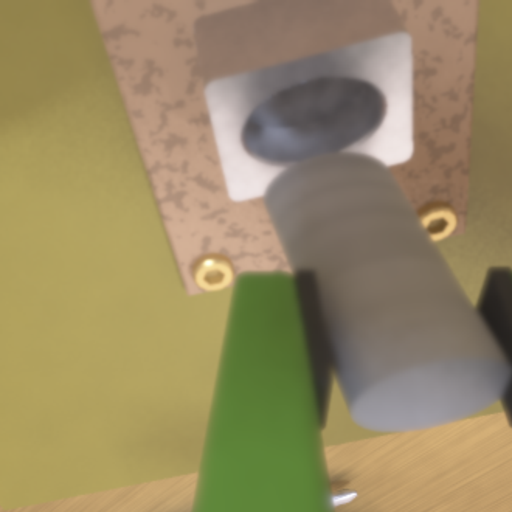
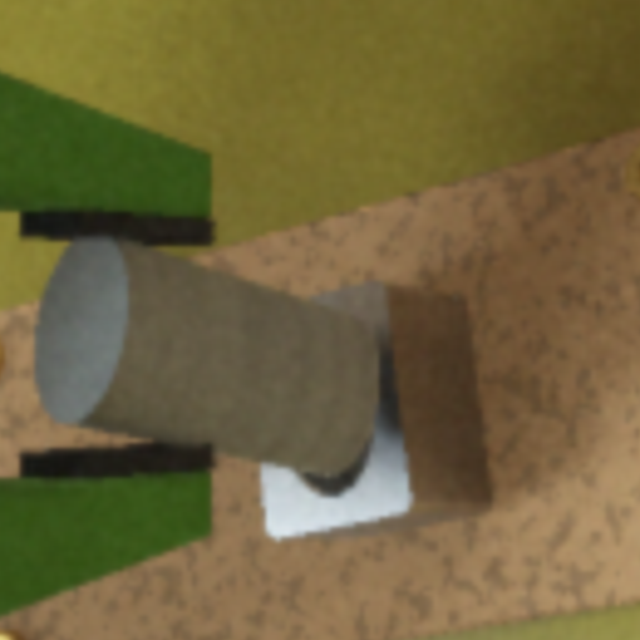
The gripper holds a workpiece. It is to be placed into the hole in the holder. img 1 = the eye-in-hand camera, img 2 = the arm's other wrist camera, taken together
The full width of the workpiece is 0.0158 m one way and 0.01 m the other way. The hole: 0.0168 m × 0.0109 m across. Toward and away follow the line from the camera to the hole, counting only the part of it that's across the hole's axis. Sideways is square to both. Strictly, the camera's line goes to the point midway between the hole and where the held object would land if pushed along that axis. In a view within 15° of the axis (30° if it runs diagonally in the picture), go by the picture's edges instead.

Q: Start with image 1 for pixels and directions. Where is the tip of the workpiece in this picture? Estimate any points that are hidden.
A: [327, 189]
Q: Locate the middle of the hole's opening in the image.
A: [313, 123]
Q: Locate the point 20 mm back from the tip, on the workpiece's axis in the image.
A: [384, 301]
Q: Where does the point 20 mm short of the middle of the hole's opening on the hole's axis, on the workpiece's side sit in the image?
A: [349, 234]
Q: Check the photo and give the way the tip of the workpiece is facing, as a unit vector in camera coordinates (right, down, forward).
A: [-0.18, -0.74, 0.65]
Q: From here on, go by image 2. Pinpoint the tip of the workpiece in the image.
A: [337, 394]
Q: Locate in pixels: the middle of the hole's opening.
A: [325, 409]
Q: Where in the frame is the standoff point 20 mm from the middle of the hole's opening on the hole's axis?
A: [189, 396]
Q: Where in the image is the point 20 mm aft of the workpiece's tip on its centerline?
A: [192, 356]
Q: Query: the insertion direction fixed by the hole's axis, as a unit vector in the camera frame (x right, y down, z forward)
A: [0.44, 0.09, 0.90]
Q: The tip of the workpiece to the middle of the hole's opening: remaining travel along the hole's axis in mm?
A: 6 mm
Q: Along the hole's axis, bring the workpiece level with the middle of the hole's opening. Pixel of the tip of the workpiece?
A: [371, 398]
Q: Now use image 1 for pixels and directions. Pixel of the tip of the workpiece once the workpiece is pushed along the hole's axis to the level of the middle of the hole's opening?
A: [318, 161]
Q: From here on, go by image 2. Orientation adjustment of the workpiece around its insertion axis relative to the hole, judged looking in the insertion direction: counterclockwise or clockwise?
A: counterclockwise
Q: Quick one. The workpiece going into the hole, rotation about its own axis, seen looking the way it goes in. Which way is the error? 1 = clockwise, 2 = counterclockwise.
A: 1
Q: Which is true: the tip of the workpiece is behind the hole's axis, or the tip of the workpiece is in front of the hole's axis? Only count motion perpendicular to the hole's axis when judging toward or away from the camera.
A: in front
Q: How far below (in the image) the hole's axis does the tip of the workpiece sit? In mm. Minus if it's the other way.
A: -2
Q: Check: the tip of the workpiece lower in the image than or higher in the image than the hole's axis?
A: higher
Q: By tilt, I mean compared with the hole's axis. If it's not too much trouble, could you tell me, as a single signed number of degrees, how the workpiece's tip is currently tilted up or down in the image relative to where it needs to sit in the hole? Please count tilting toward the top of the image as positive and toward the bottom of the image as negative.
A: -5.5°
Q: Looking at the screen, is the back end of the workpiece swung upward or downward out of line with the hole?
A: upward
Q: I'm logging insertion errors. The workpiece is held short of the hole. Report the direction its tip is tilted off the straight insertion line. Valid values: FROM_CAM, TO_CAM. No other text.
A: TO_CAM
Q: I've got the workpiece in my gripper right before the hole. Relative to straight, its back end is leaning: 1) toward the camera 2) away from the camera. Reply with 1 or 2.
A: 2
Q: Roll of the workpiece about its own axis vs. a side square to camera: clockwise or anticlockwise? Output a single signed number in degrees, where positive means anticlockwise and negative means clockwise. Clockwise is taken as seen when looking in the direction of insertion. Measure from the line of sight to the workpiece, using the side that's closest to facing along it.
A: +11.1
